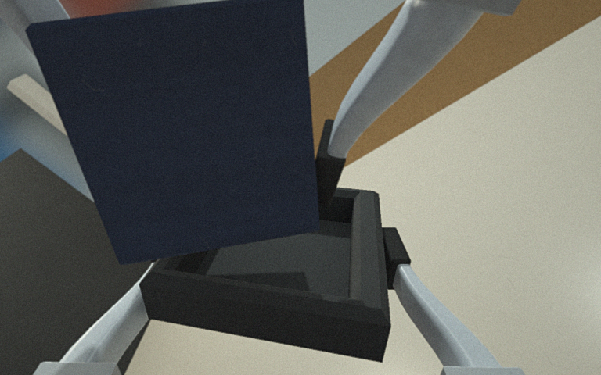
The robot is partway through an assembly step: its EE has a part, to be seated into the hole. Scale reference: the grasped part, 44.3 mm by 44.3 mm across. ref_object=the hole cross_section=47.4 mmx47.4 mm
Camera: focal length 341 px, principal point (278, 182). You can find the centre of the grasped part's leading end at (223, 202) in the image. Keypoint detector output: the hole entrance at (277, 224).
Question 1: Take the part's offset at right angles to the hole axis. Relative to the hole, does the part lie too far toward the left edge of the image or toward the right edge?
It lies too far toward the left edge.
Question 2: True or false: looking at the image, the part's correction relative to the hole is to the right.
True
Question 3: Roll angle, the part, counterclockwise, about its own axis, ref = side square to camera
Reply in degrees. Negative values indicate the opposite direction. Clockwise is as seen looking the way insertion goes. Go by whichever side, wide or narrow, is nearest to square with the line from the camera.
-6
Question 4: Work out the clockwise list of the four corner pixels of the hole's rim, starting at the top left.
(230, 180), (354, 193), (352, 292), (173, 265)
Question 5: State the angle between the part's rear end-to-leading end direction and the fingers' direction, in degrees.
28 deg
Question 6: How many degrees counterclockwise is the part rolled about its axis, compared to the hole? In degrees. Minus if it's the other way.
+20
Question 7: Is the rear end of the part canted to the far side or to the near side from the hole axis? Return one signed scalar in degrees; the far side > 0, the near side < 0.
+4
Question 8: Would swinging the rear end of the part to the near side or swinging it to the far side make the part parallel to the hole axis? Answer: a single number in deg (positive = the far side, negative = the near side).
-4
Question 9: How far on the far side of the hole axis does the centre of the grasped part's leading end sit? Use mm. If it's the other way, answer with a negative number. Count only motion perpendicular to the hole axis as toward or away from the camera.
-5.5
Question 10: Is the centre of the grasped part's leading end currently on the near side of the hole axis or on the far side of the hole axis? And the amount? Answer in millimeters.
near side, 5.5 mm
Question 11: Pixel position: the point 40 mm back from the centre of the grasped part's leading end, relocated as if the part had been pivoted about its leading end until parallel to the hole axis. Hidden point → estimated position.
(209, 51)
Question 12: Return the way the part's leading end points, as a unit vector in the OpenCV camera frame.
[0.11, 0.89, 0.44]
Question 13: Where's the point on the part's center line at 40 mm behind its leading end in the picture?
(191, 51)
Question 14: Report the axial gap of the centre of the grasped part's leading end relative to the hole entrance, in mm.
12.7 mm
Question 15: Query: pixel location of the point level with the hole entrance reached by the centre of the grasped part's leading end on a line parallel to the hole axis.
(226, 238)
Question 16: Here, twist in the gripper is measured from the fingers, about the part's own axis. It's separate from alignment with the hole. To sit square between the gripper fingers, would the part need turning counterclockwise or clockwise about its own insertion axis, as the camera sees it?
Clockwise
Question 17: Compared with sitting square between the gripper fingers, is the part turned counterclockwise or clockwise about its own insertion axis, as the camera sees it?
Counterclockwise
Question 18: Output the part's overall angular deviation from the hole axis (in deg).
7 deg
